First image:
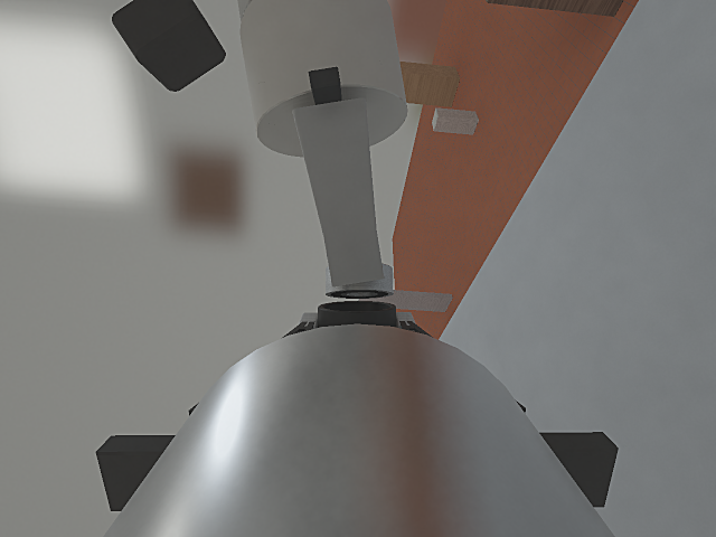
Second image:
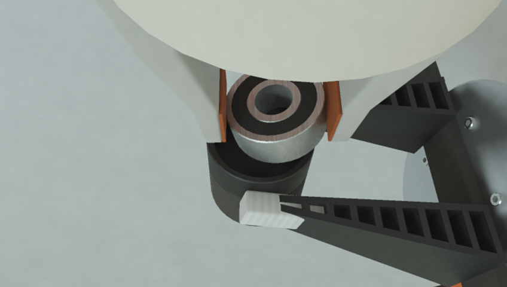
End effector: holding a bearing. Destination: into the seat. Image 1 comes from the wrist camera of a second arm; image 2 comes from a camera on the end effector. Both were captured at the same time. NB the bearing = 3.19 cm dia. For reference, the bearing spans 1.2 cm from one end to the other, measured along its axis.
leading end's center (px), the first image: (359, 294)

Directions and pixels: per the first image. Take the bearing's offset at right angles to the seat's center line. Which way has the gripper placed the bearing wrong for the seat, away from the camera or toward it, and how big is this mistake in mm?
Toward the camera, 6 mm.

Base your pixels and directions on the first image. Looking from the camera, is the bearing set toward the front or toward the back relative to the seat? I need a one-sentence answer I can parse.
It is set toward the front.
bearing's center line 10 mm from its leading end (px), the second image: (274, 103)

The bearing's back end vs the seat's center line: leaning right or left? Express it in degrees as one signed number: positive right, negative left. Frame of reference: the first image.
0
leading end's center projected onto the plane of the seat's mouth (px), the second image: (277, 132)
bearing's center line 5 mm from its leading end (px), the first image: (359, 284)
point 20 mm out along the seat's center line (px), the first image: (356, 264)
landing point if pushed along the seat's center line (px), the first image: (359, 307)

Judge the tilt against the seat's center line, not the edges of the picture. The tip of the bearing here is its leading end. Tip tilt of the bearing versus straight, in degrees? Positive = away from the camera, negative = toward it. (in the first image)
-14°
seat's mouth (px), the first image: (357, 305)
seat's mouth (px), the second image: (261, 134)
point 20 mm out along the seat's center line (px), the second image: (264, 97)
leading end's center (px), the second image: (279, 121)
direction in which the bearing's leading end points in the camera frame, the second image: [0.20, 0.53, 0.82]
